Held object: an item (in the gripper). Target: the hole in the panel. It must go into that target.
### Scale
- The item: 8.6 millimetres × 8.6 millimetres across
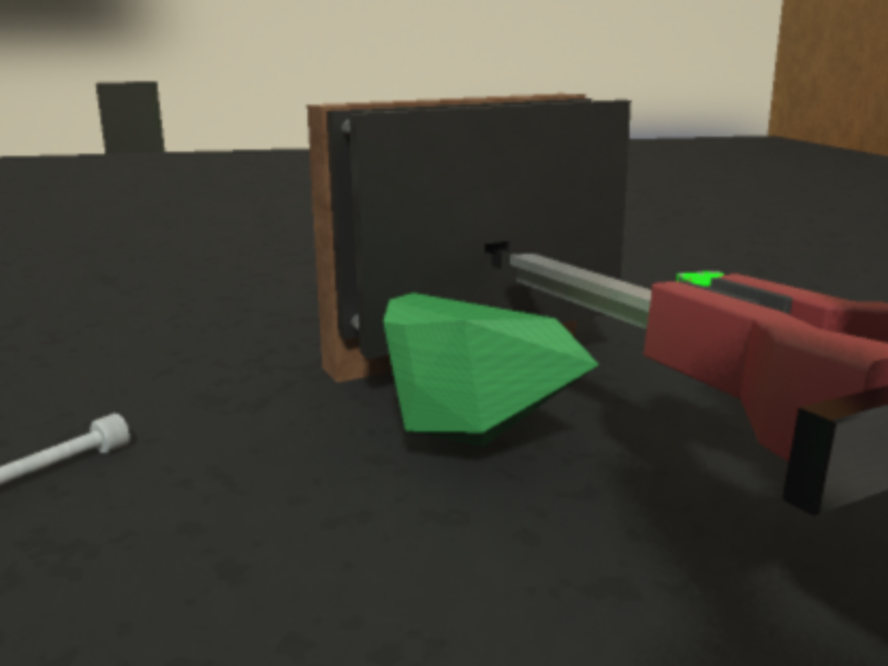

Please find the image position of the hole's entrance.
(496, 256)
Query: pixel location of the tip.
(520, 267)
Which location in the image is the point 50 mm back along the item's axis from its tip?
(633, 306)
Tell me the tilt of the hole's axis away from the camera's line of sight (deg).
34 deg
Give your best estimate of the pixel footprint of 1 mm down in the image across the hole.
3.0
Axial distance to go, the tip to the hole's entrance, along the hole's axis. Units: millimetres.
12.3 mm
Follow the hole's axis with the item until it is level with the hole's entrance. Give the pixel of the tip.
(500, 259)
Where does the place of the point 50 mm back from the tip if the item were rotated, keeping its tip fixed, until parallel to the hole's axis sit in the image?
(623, 308)
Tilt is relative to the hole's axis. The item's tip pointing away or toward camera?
toward
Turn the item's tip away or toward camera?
away
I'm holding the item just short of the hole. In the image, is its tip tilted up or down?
Down
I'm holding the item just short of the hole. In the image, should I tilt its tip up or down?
Up
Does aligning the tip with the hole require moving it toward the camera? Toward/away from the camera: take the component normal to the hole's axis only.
Yes
